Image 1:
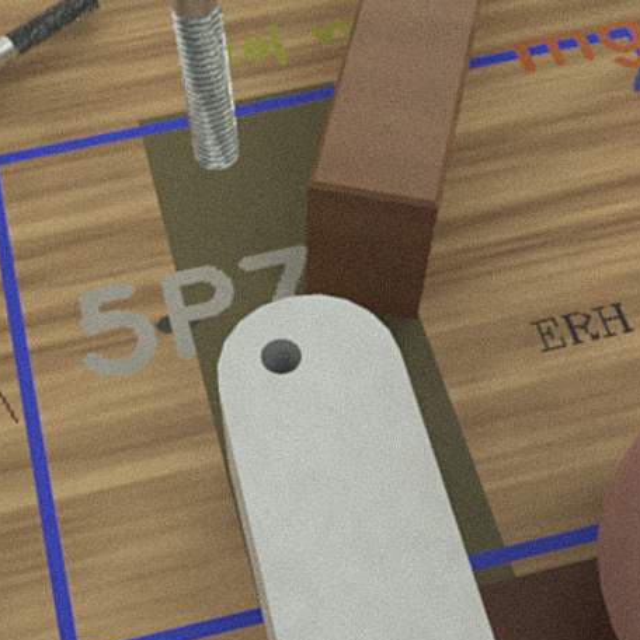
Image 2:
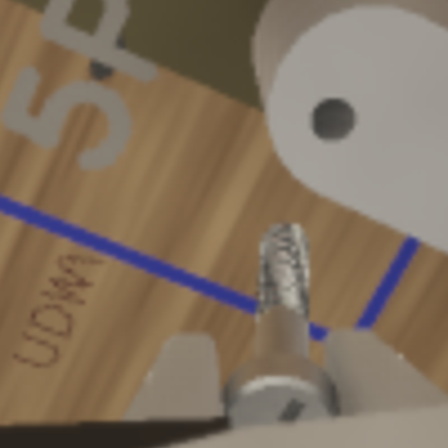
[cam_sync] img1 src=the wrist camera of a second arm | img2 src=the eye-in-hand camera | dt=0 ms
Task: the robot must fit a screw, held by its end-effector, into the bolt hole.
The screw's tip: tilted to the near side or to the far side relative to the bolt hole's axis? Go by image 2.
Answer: far side

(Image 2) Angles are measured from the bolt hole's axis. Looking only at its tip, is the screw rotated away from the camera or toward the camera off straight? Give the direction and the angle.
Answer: Away from the camera, 3°

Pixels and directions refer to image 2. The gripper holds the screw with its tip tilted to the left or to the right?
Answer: The tip is tilted to the right.
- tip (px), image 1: (217, 155)
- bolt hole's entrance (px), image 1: (281, 356)
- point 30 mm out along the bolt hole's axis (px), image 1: (277, 178)
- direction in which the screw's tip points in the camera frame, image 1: [0.07, 0.53, 0.85]
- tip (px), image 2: (284, 243)
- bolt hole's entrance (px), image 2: (333, 120)
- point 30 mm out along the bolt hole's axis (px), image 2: (377, 243)
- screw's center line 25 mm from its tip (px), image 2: (280, 391)
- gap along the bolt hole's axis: 27 mm
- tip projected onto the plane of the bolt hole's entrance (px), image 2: (260, 131)
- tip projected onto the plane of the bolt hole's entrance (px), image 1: (233, 319)
